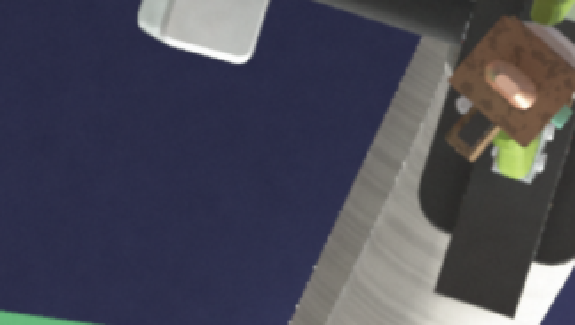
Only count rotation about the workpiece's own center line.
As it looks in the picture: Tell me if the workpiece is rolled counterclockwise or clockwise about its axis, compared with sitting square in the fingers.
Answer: Clockwise
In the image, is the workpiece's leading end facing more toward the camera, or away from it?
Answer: Toward
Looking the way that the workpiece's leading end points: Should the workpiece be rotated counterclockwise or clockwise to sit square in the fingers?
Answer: Clockwise
